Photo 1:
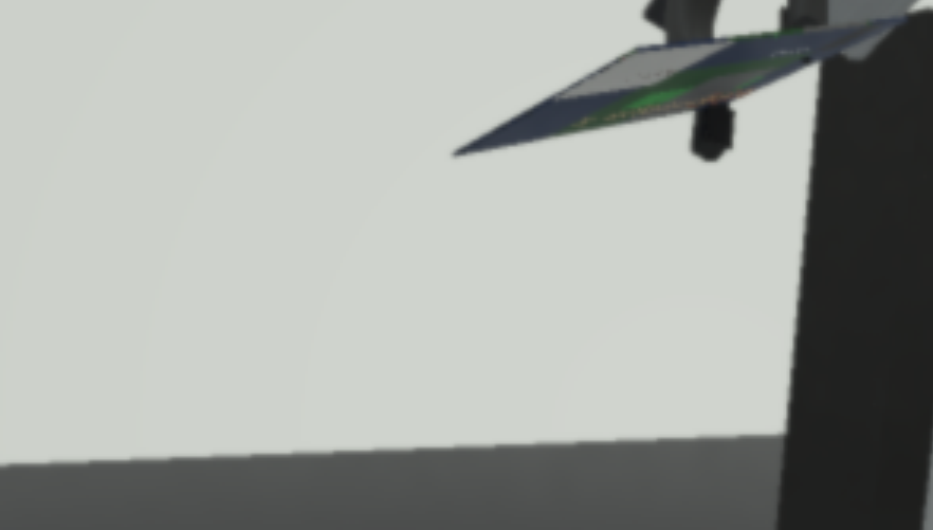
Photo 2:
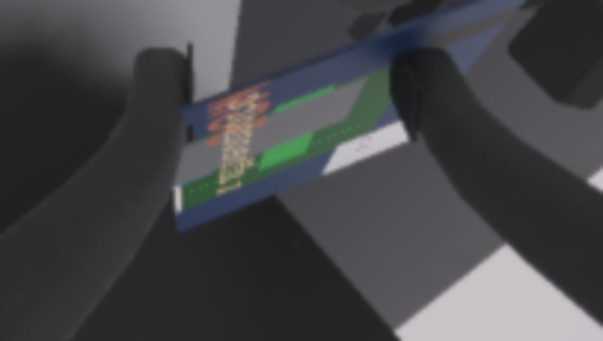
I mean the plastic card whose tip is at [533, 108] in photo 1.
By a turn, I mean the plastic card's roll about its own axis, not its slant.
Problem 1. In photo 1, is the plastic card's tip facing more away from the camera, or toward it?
Toward

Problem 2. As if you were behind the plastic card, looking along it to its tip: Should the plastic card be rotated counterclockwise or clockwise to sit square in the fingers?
Clockwise

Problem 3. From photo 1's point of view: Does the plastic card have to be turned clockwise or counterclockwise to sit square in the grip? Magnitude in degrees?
21.1° counterclockwise

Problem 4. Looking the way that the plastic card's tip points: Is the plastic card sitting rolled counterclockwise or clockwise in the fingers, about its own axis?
Counterclockwise

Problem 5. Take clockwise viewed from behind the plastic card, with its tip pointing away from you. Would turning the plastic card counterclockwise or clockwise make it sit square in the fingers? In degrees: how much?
21.1° clockwise
